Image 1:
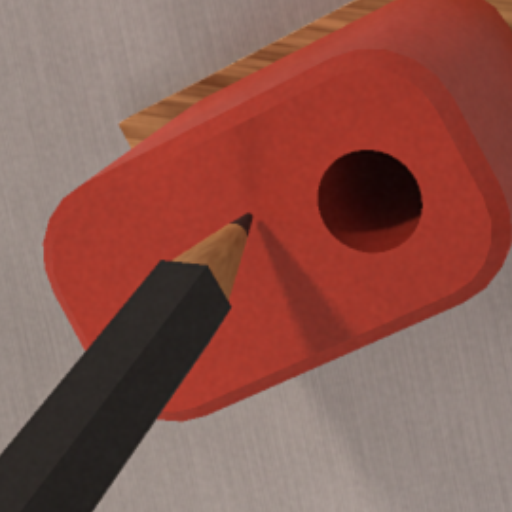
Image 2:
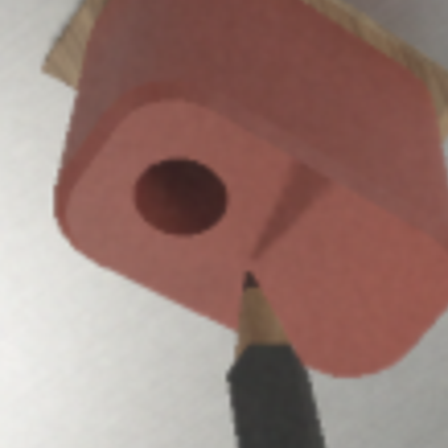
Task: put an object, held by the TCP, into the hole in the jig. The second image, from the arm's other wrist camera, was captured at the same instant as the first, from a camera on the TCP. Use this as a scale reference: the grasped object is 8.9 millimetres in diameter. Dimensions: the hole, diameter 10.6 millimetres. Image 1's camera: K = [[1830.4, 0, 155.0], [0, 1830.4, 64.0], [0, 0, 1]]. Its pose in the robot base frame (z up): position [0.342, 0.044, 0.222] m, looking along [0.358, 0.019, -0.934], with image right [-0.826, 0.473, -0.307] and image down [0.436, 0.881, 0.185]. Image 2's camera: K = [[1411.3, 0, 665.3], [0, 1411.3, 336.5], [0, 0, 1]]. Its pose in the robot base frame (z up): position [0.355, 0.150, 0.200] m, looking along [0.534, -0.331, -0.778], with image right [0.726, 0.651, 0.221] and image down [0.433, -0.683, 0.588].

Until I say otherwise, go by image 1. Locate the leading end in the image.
(248, 216)
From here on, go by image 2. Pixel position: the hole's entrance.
(181, 197)
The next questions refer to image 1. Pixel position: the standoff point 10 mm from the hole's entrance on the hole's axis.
(348, 228)
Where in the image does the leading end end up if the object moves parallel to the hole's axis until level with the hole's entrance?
(252, 212)
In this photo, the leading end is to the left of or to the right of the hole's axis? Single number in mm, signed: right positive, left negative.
-12
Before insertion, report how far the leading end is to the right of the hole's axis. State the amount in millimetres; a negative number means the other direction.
-12
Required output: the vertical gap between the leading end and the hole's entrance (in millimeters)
1
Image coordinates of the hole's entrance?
(369, 201)
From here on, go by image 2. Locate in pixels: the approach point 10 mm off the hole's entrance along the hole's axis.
(177, 243)
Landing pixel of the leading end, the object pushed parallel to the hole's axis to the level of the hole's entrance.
(248, 266)
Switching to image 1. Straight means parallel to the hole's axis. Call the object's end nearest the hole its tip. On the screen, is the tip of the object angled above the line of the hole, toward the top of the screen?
Yes
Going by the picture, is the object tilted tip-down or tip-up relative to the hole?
tip-up
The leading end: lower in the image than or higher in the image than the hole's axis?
lower
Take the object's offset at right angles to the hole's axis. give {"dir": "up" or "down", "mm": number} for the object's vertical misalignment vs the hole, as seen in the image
{"dir": "down", "mm": 2}
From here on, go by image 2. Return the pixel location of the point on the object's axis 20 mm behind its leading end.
(266, 367)
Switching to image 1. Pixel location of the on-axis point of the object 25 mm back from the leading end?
(171, 319)
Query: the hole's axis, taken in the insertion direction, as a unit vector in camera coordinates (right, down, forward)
[0.31, -0.18, 0.93]
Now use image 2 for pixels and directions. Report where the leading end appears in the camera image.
(248, 273)
